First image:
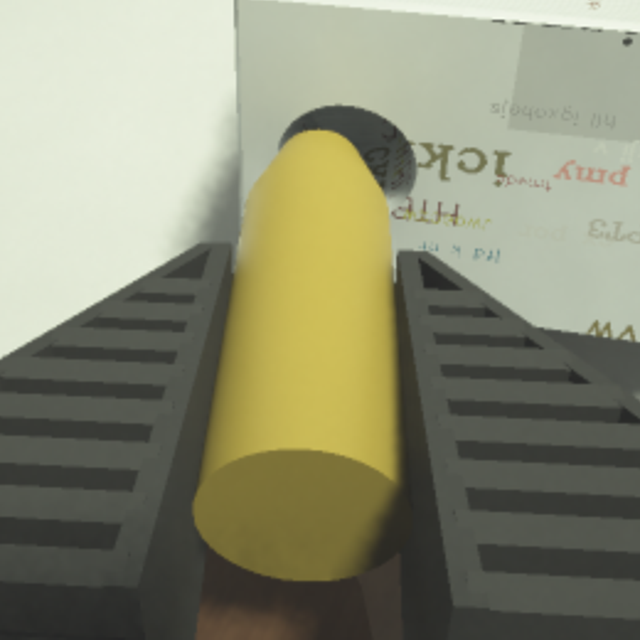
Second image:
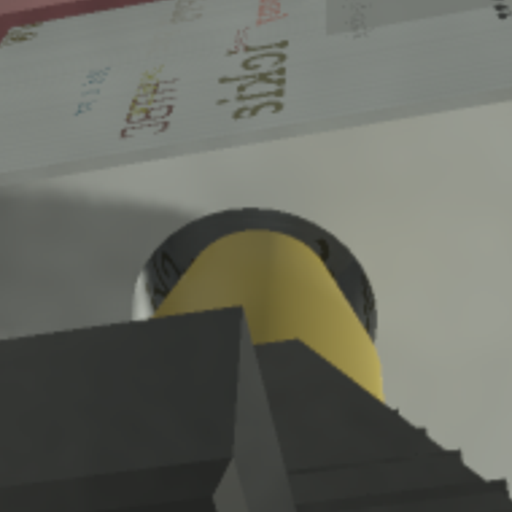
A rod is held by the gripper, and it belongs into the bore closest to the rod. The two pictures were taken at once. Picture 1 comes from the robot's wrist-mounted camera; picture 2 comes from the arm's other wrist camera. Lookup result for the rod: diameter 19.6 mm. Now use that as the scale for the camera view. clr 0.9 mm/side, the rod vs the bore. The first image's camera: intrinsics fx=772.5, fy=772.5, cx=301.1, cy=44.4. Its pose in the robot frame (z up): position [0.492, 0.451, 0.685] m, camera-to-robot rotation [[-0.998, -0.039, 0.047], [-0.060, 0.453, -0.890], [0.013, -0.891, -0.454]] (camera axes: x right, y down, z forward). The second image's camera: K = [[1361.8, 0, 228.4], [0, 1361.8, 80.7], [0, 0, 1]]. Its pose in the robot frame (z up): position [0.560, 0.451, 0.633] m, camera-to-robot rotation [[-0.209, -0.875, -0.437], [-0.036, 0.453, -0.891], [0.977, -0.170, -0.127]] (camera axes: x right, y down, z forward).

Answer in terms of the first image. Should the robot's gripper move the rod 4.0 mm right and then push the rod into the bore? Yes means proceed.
No. Swing the rod's tail end 8 degrees left, pivoting on its tip. Then make that move, and push it straight in.
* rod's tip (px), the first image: (319, 163)
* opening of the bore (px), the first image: (345, 165)
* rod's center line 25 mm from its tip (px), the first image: (313, 288)
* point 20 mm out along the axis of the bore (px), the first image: (325, 256)
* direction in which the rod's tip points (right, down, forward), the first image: [0.05, -0.47, 0.88]
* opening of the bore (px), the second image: (253, 319)
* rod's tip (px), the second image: (258, 290)
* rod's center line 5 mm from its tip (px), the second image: (257, 327)
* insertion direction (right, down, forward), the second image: [0.06, -0.34, 0.94]
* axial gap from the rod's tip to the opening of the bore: 2.1 mm
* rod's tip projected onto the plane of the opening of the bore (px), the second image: (259, 278)
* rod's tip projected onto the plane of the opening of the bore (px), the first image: (321, 155)
